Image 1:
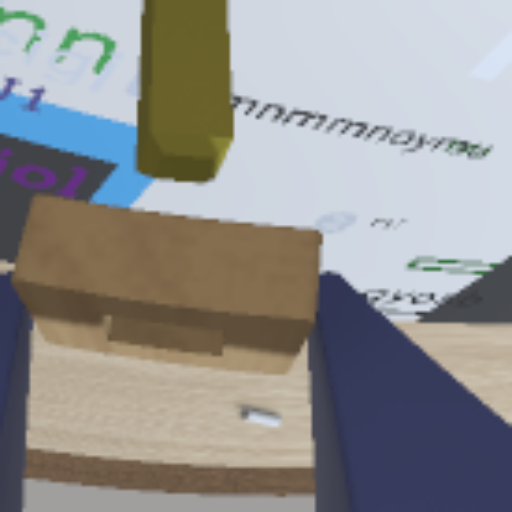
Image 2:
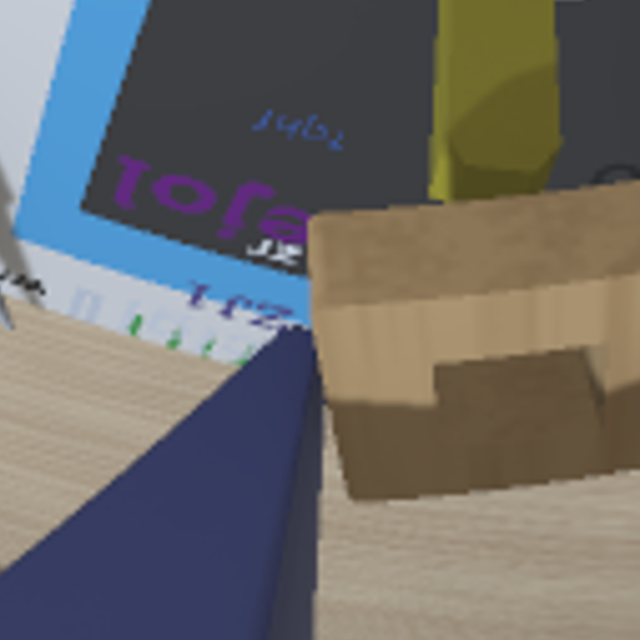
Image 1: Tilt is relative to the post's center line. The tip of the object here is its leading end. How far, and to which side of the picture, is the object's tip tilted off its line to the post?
8° to the right

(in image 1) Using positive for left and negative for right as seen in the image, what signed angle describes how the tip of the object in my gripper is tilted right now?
-8°

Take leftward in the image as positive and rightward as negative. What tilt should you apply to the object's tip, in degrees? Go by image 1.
8°

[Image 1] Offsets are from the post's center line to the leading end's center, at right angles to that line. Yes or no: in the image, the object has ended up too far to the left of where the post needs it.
Yes

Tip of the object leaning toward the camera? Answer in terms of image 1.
Yes
